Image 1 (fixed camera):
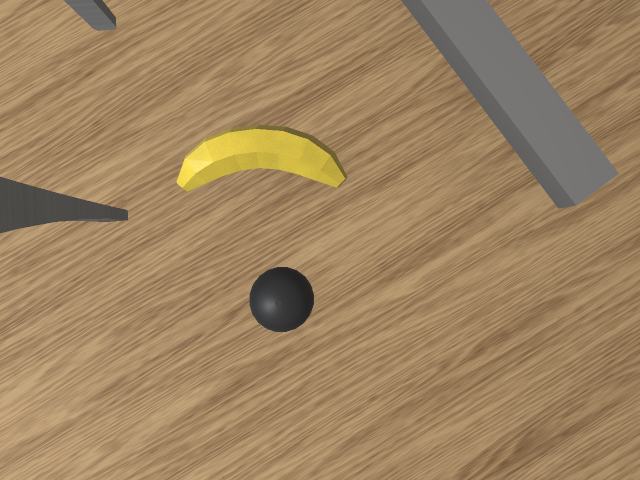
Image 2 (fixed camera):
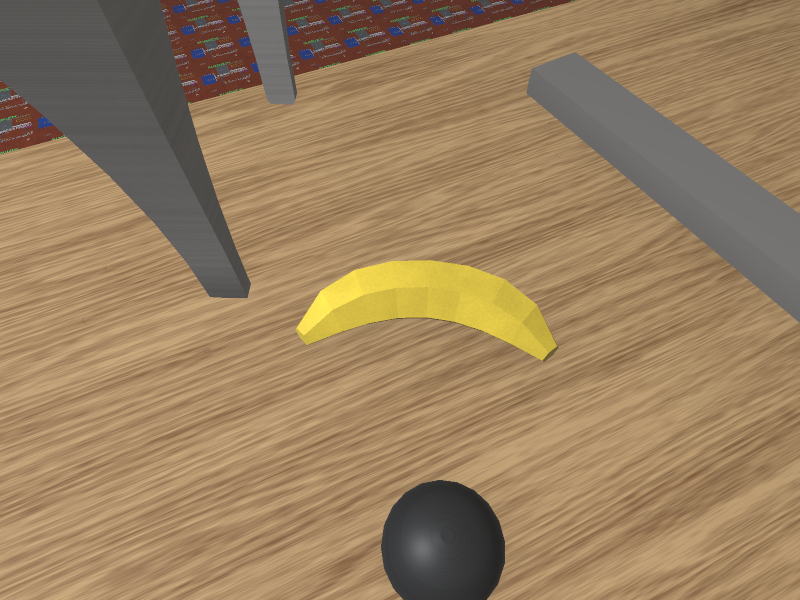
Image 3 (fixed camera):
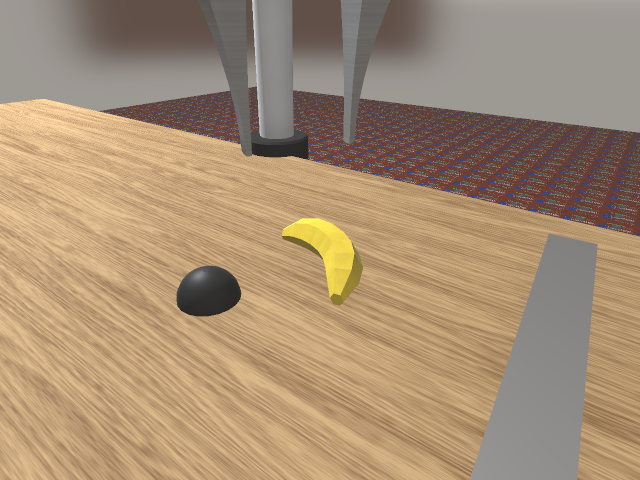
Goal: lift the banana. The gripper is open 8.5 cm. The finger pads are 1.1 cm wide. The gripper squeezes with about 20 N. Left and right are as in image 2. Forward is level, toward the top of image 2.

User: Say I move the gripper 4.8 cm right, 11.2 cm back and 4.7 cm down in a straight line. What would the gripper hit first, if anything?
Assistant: Nothing
